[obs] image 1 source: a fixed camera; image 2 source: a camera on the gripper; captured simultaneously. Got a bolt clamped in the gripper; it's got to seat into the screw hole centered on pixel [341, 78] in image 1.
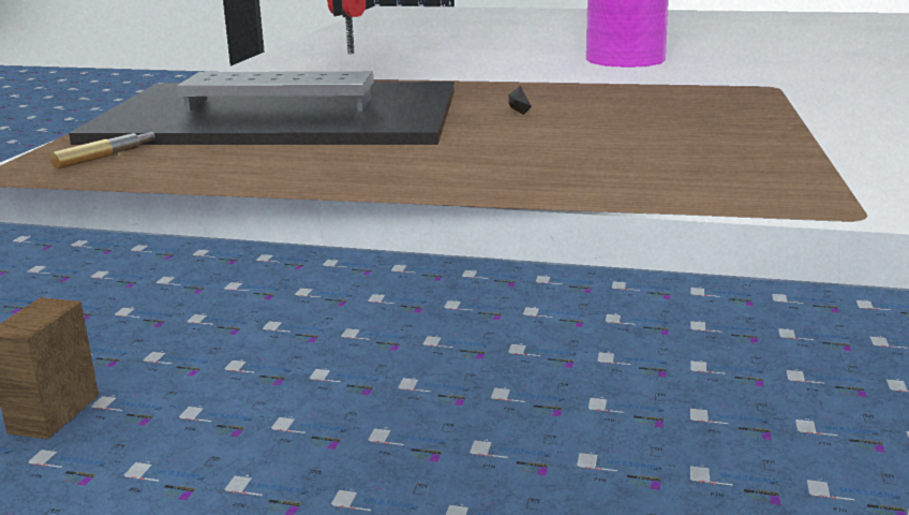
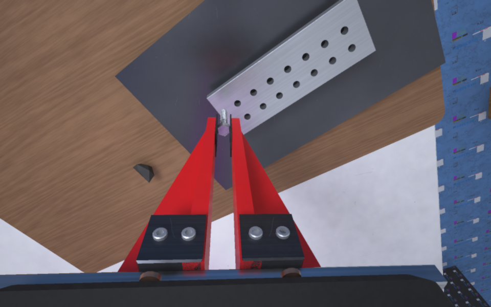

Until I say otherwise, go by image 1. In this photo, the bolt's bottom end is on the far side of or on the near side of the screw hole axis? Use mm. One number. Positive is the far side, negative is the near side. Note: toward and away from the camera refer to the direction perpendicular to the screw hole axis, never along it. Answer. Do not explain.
-8
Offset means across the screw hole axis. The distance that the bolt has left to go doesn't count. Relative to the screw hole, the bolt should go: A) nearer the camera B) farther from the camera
B
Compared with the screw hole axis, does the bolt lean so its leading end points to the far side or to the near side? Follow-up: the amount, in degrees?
0°
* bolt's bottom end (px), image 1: (351, 53)
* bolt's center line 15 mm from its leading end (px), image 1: (349, 30)
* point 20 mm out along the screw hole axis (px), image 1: (339, 47)
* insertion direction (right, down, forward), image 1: [0.02, 0.92, 0.38]
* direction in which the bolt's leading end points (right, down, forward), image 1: [0.02, 0.92, 0.38]
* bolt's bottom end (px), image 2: (223, 112)
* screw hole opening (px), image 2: (237, 103)
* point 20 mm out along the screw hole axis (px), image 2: (238, 113)
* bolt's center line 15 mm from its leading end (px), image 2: (223, 120)
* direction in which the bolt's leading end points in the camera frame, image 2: [-0.06, -0.53, 0.85]
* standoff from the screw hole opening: 17 mm
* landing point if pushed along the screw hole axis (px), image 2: (223, 103)
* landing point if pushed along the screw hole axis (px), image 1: (352, 80)
